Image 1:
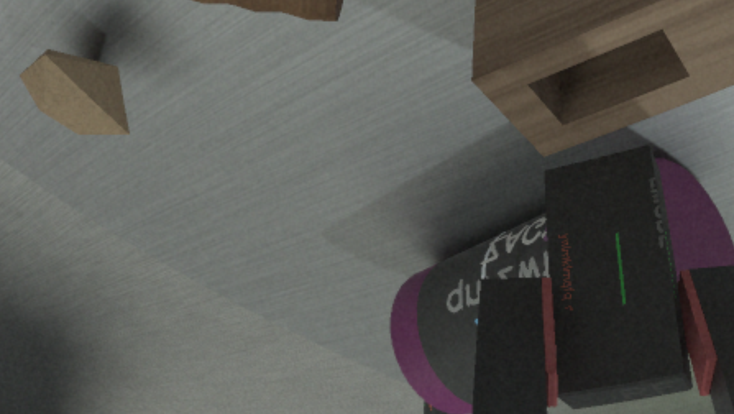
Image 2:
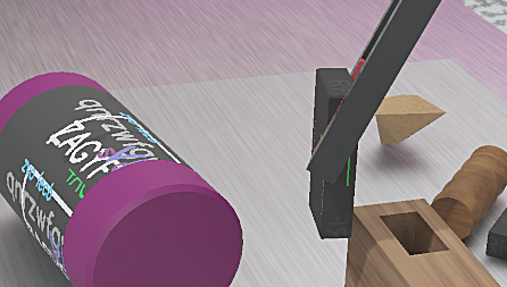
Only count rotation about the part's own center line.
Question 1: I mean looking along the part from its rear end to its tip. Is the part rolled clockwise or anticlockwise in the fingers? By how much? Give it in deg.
20 degrees anticlockwise

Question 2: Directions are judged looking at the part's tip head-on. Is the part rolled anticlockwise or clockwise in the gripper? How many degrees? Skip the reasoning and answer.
20 degrees clockwise

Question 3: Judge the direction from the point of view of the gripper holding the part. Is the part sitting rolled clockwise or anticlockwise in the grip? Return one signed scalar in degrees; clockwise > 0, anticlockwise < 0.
-20

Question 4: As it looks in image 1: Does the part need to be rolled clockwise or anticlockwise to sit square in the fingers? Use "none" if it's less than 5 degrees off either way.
clockwise
